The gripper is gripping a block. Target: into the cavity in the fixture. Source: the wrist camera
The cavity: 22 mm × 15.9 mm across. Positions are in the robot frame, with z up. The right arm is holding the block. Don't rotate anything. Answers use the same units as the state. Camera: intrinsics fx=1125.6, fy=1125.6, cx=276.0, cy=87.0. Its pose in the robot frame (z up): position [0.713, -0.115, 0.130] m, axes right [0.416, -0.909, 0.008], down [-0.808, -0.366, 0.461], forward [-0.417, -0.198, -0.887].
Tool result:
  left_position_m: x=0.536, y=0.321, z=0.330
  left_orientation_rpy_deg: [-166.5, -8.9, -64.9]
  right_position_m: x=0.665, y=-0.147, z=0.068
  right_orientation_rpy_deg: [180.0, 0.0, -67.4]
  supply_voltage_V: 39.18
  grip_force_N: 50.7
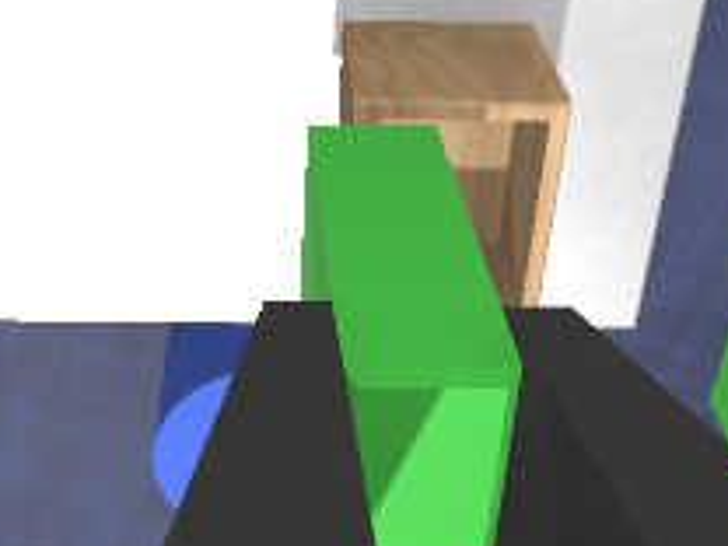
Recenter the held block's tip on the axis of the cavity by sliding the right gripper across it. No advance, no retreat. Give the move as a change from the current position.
x=0.001, y=-0.009, z=0.000
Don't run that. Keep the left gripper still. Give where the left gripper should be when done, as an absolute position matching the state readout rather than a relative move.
x=0.536, y=0.321, z=0.330
